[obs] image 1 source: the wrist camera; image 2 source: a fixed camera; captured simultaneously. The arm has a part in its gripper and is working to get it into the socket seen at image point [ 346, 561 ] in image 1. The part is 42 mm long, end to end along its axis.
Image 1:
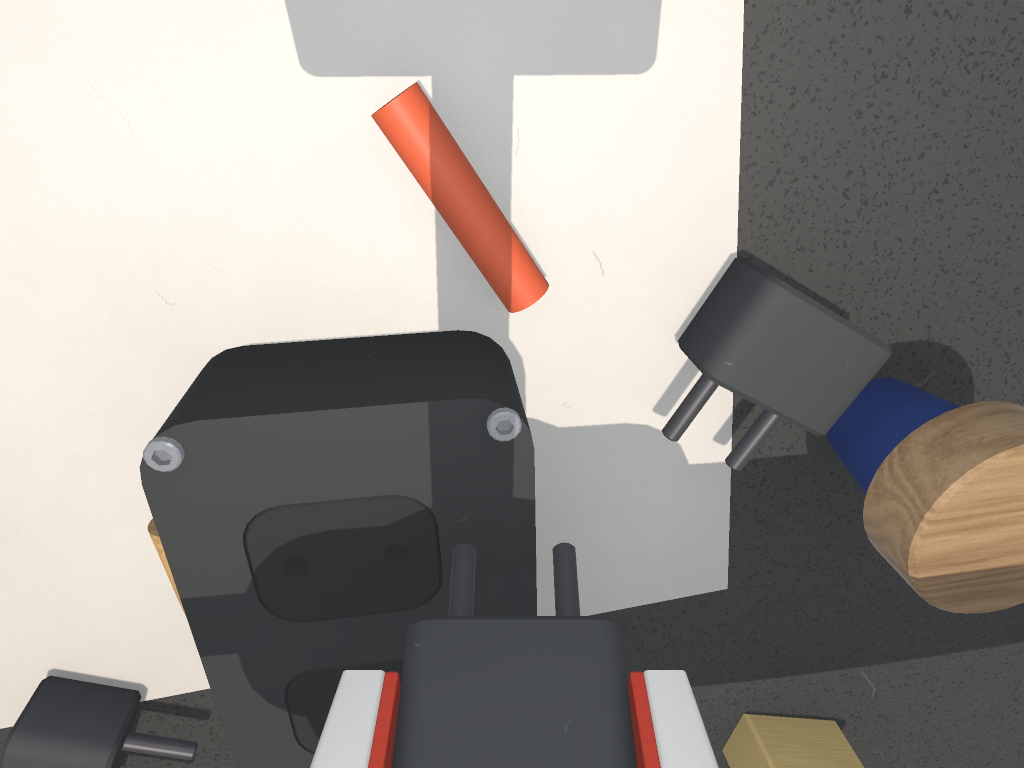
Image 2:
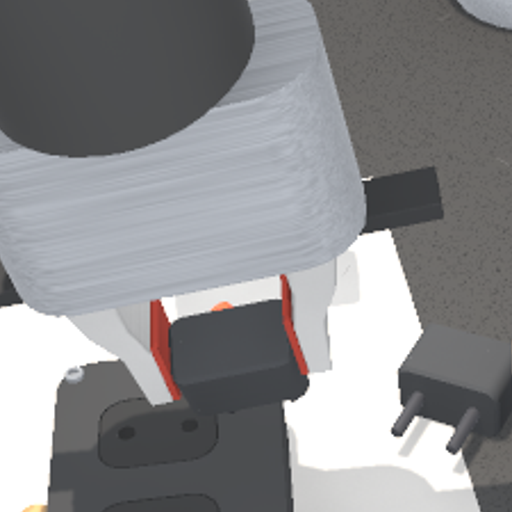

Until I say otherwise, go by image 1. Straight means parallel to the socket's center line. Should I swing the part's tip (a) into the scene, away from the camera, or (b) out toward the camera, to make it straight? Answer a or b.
a
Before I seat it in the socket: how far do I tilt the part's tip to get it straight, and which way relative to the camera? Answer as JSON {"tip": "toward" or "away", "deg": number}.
{"tip": "away", "deg": 20}
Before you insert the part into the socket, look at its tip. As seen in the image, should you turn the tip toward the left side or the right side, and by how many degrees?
The left side, 6 degrees
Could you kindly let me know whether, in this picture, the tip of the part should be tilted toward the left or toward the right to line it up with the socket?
The tip should be tilted toward the left.
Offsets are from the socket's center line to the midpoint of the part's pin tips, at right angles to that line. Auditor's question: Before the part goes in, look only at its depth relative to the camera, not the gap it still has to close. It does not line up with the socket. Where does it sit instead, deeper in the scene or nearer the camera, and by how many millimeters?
Nearer the camera, 4.7 mm
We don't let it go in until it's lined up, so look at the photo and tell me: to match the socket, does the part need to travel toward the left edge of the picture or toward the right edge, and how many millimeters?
Toward the left edge, 32.0 mm
